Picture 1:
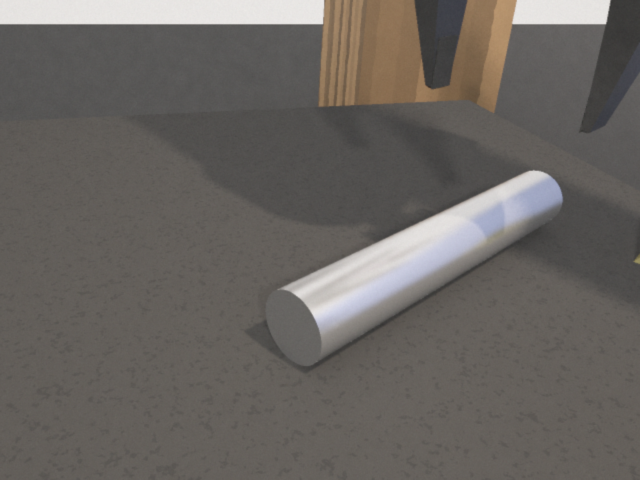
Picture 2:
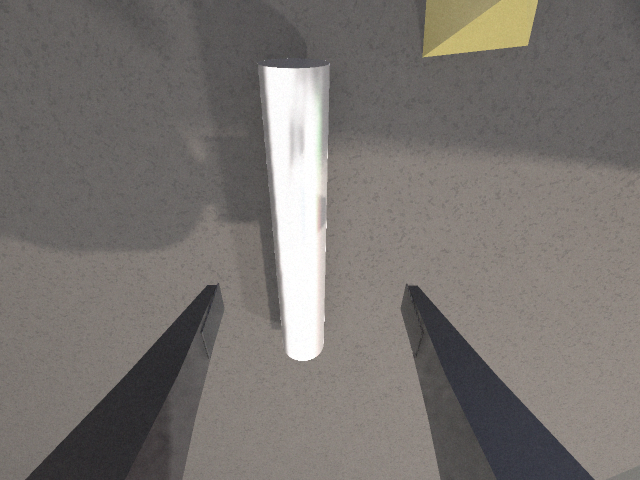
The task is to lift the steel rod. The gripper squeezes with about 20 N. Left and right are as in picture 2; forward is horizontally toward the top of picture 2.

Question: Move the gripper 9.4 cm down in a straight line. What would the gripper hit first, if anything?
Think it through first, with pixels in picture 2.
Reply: Path of the gripper's tip: [313, 296] to [313, 191]
Height above the table: 8.6 cm to -0.8 cm
After 8.7 cm, a finger hits the table at [374, 186].
Answer: The table
